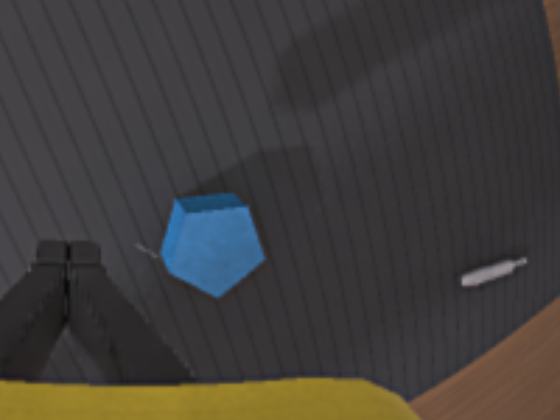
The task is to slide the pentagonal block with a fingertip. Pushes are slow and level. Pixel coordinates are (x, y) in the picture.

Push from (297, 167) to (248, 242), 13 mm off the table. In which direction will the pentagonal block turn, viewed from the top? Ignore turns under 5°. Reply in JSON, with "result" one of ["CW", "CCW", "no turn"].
{"result": "CW"}

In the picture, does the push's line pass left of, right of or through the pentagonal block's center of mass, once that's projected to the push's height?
Right of it

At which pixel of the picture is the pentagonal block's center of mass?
(211, 241)
